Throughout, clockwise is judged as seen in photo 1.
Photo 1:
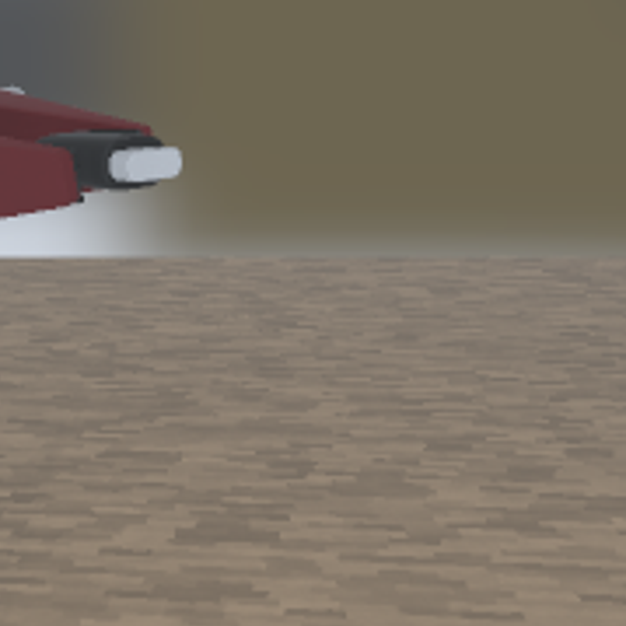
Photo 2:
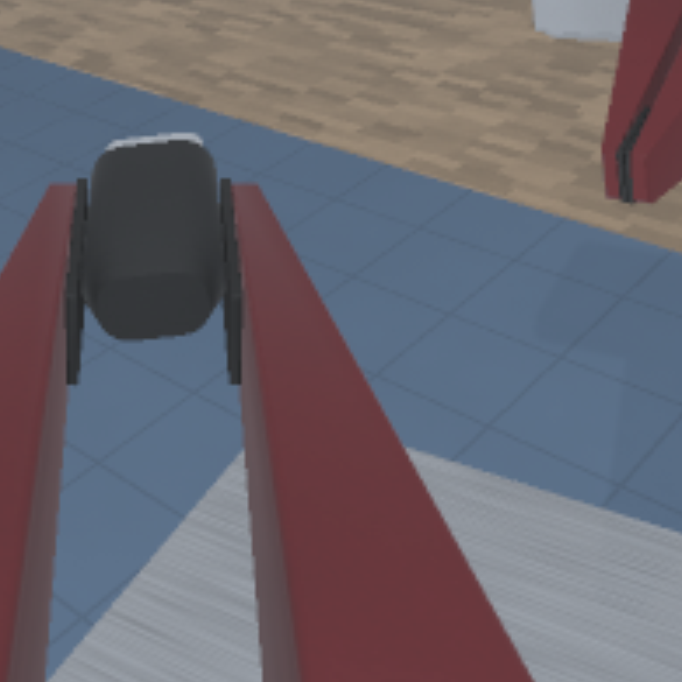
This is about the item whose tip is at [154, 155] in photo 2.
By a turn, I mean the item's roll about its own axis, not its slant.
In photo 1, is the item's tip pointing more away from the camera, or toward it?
Toward

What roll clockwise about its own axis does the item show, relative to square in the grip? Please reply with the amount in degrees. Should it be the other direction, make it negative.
7
